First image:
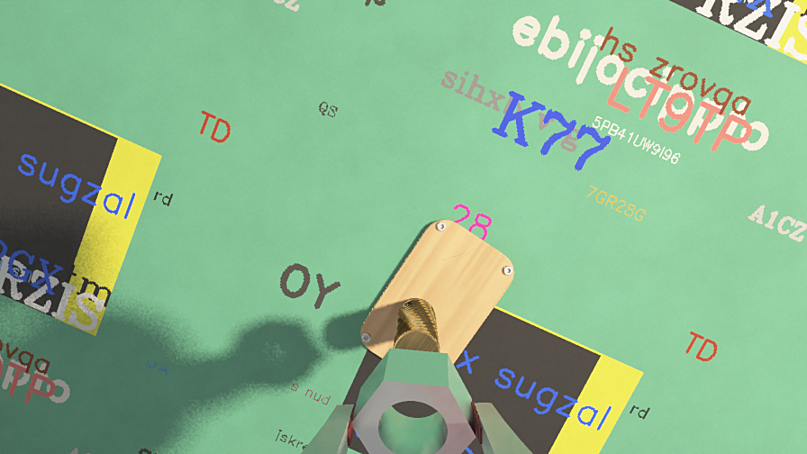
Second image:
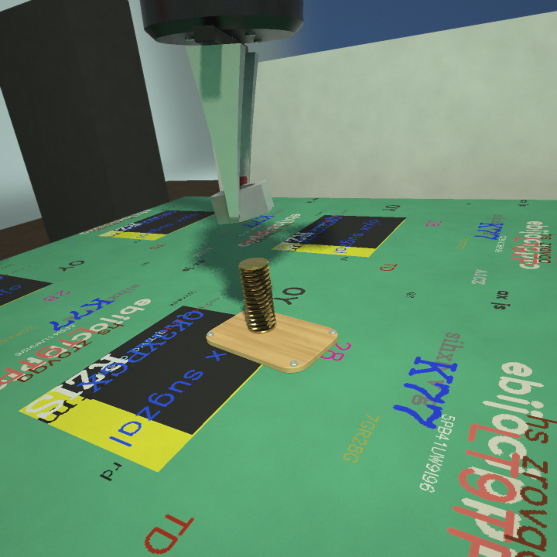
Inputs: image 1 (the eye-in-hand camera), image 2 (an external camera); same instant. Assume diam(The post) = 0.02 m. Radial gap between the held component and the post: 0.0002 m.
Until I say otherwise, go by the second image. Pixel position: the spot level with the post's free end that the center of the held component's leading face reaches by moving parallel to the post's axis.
[253, 262]

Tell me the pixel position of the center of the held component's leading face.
[246, 215]

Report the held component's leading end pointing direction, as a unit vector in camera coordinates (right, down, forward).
[0.26, 0.92, 0.30]

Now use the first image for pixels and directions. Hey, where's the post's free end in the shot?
[416, 353]

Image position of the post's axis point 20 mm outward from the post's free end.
[416, 376]

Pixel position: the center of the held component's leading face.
[415, 392]

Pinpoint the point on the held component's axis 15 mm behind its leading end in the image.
[413, 425]

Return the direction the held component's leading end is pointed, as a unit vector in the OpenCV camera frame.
[0.08, -0.27, 0.96]

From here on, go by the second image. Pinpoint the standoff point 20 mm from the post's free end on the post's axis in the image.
[249, 232]

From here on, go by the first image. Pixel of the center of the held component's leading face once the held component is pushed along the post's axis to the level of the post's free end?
[416, 353]

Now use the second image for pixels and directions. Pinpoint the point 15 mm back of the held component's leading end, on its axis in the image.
[239, 191]

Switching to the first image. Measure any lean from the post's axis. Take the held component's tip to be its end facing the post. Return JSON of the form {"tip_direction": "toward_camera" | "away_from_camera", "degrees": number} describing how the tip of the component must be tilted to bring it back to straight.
{"tip_direction": "away_from_camera", "degrees": 9}

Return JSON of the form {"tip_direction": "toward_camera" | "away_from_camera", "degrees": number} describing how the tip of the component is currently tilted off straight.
{"tip_direction": "toward_camera", "degrees": 9}

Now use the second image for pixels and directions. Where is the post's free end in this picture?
[253, 262]

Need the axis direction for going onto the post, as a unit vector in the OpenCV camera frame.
[0.11, 0.92, 0.37]

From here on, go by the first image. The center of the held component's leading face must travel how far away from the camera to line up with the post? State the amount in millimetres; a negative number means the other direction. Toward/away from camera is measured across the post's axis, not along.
0.0

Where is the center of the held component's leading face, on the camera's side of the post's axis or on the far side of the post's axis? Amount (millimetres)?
0.0 mm
